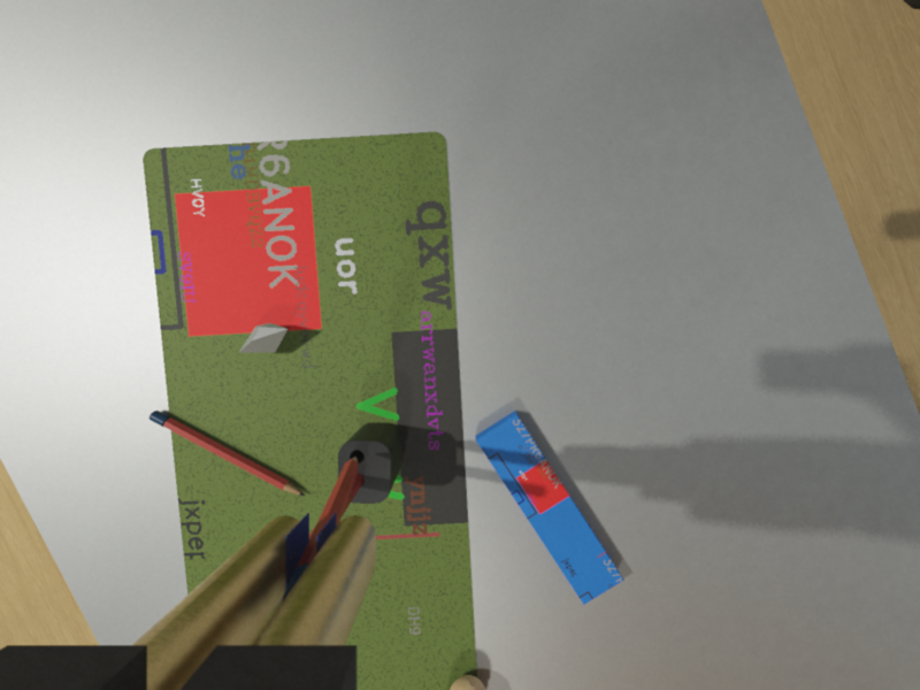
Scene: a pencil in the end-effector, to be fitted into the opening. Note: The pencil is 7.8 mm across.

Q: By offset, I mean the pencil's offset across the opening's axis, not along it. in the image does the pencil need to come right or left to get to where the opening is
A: left
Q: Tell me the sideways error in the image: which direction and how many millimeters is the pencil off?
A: Right, 2 mm
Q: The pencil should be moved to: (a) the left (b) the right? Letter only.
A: a
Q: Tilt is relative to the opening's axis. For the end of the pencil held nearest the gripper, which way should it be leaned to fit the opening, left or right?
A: left
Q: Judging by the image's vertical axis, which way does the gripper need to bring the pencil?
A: Down
